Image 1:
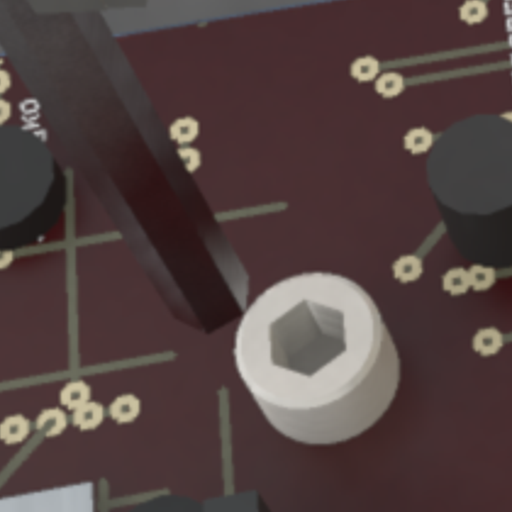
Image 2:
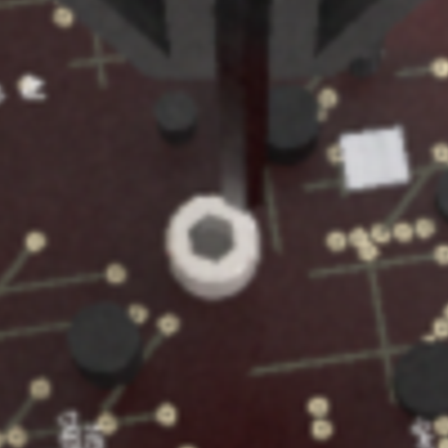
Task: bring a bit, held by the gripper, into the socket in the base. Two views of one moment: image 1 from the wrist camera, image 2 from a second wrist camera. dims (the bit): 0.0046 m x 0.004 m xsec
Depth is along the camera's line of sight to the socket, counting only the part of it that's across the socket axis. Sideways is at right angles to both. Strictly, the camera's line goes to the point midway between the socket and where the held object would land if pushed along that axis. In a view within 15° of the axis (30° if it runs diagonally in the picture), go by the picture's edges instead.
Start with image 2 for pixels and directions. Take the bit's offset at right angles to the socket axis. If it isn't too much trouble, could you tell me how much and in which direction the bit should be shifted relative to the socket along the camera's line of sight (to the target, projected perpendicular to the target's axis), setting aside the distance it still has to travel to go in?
1 mm toward the camera
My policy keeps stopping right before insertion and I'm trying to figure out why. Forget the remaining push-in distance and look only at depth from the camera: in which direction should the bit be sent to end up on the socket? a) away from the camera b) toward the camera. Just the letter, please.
b
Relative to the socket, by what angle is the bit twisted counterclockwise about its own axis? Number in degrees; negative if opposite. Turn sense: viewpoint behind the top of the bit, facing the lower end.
-8
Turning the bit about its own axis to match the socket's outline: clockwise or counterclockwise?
Counterclockwise
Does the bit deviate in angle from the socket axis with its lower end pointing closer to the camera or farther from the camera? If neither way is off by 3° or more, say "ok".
ok
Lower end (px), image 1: x=212, y=299
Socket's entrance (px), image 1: x=307, y=337
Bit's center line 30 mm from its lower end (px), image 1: x=65, y=53
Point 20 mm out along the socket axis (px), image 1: x=232, y=197
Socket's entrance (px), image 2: x=212, y=238
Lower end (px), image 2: x=244, y=191
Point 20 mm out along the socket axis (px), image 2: x=208, y=177
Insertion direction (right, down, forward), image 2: [-0.01, 0.19, 0.98]
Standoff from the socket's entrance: 10 mm
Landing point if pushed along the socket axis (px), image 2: x=244, y=221
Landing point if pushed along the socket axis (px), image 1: x=252, y=365
